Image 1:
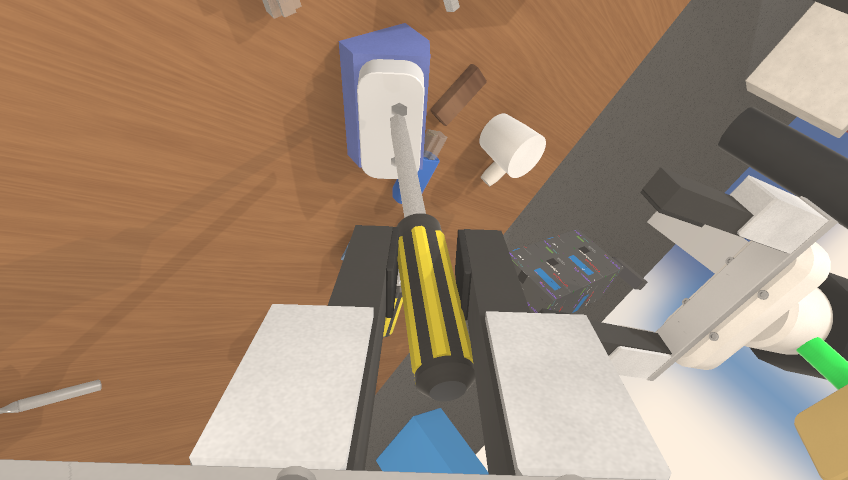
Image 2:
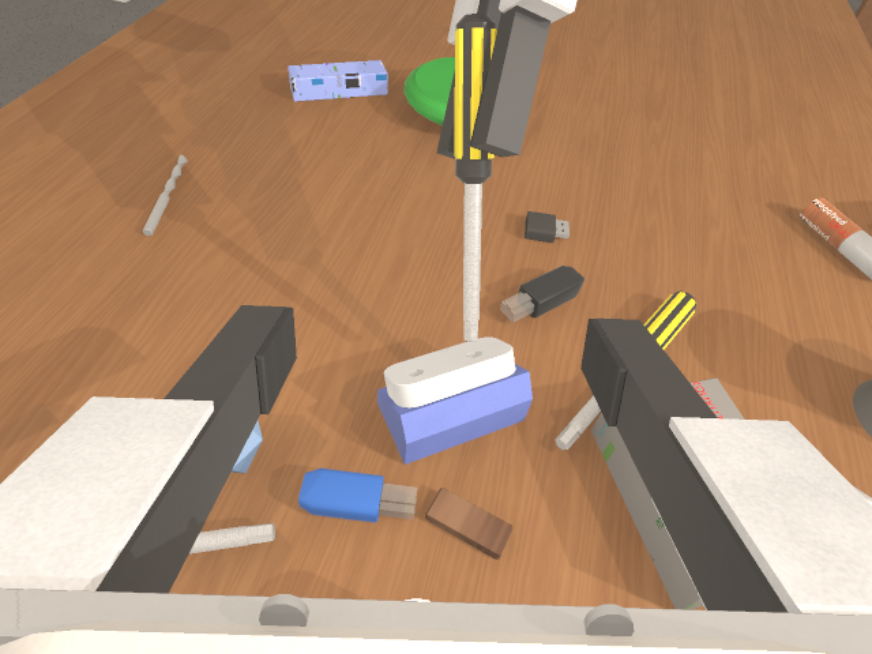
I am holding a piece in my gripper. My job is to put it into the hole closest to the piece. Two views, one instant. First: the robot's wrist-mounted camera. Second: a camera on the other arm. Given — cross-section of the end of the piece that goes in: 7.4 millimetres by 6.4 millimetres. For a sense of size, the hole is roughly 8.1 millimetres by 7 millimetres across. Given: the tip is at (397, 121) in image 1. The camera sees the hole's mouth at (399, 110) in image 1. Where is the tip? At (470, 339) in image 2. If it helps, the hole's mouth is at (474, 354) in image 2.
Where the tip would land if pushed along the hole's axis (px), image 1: (397, 111)
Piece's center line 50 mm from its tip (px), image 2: (472, 231)
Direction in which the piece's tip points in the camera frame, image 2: [0.01, 0.93, 0.36]
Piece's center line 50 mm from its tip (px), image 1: (410, 188)
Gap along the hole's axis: 7.3 mm

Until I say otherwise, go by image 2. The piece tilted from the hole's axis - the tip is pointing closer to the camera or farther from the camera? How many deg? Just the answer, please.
Farther, 3°

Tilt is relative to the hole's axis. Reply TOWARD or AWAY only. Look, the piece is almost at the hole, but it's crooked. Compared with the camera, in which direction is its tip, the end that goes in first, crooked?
AWAY

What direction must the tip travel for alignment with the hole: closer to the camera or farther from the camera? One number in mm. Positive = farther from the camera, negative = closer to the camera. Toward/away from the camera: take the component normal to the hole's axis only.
-0.4

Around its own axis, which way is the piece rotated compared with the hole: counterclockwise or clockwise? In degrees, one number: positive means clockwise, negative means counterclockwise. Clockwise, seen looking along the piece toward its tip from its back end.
-1
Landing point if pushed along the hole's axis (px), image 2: (473, 354)
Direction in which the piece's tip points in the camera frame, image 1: [-0.13, -0.67, 0.73]

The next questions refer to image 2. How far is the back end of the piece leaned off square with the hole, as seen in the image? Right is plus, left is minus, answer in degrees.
9°

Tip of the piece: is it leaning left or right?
Left.
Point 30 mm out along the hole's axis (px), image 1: (397, 153)

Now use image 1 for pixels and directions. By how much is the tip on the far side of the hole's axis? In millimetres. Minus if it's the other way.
0.4
